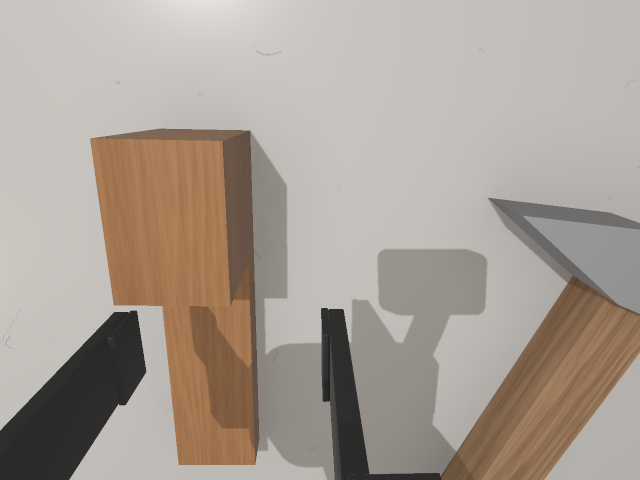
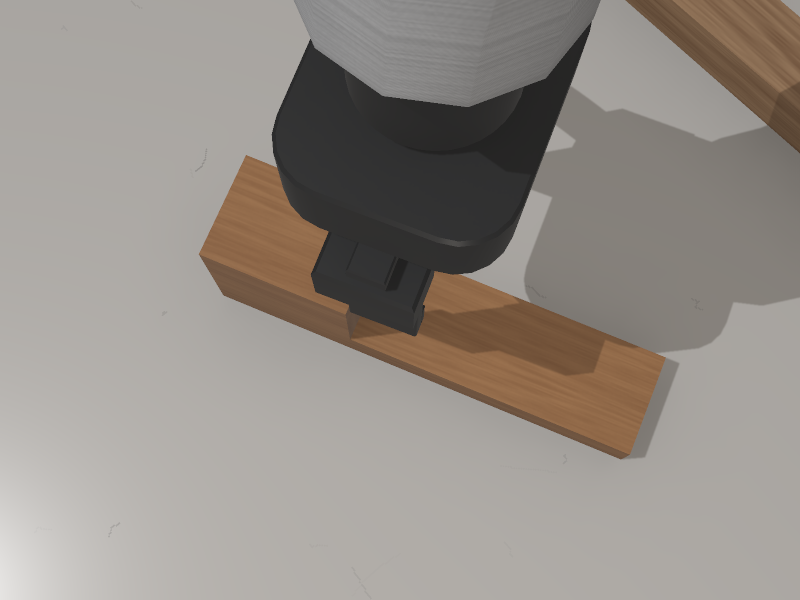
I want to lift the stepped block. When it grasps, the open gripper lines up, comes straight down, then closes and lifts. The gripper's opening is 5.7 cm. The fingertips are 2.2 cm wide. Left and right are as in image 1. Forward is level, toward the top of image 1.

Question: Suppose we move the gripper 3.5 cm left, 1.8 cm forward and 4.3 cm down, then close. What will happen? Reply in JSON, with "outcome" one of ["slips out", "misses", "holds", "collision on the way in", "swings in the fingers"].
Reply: {"outcome": "collision on the way in"}
